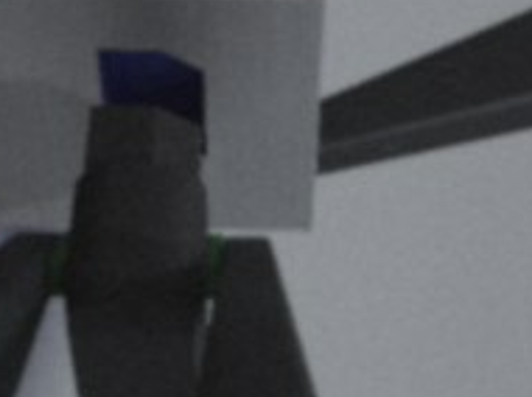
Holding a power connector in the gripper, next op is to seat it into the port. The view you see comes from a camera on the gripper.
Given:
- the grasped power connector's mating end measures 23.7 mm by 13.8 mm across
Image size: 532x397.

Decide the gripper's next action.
It's lined up and straight, so guide it straight in.
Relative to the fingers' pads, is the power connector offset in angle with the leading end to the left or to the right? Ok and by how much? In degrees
0.0°
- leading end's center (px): (150, 167)
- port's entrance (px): (154, 113)
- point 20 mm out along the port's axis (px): (144, 227)
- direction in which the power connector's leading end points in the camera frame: [0.01, -0.79, 0.61]
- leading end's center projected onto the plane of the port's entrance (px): (154, 113)
